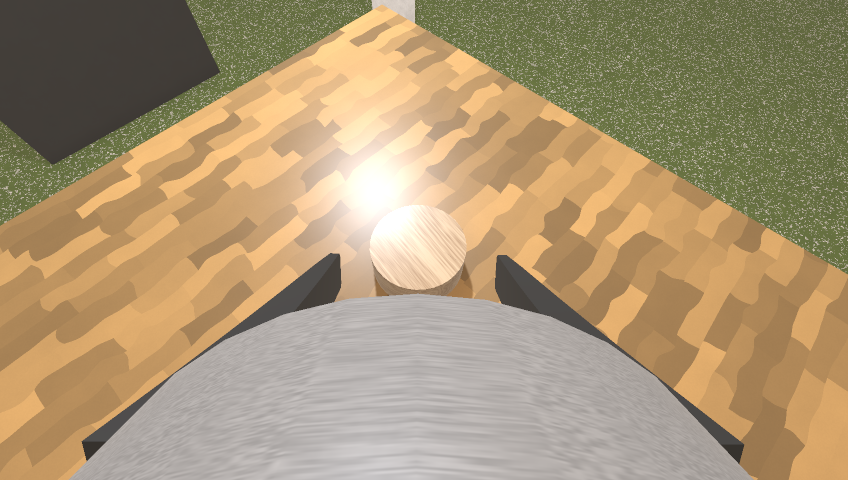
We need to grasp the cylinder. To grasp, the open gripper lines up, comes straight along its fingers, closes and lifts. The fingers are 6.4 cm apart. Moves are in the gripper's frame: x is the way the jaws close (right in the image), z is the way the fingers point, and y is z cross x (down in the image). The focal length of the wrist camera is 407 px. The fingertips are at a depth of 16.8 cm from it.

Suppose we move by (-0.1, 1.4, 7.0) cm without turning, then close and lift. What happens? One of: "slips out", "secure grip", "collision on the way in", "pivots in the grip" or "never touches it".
secure grip

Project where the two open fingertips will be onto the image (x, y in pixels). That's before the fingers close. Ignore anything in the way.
(361, 252) and (470, 253)

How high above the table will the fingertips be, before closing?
1.9 cm

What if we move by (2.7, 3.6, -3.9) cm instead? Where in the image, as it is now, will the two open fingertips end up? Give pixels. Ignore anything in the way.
(403, 406) and (588, 407)

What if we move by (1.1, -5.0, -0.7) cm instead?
(362, 146) and (538, 148)

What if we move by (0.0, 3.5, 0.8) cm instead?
(347, 337) and (487, 338)

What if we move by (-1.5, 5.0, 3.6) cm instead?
(327, 336) and (448, 337)

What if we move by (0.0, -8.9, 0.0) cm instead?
(330, 33) and (510, 36)

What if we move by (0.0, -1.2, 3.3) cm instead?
(352, 223) and (485, 224)

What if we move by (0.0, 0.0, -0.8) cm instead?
(336, 276) and (499, 278)

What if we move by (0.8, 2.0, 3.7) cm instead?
(370, 283) and (494, 284)
